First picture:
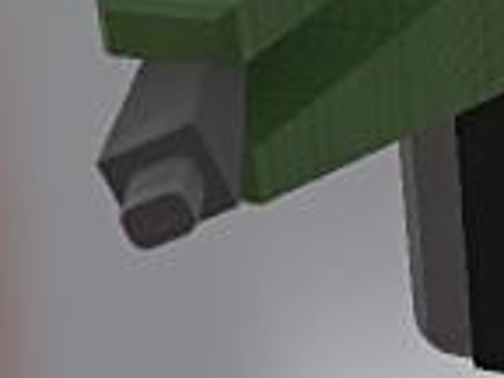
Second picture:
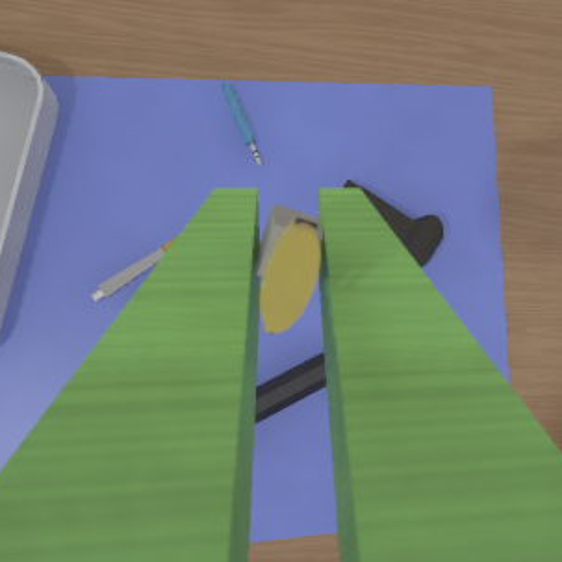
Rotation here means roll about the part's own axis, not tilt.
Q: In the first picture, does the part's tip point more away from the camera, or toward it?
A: toward
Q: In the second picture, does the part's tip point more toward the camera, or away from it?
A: away
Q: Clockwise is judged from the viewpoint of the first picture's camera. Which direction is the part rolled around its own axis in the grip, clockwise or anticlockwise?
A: anticlockwise
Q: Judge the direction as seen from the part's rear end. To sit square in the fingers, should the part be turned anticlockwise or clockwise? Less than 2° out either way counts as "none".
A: anticlockwise
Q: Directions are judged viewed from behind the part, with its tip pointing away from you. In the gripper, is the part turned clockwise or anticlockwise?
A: clockwise
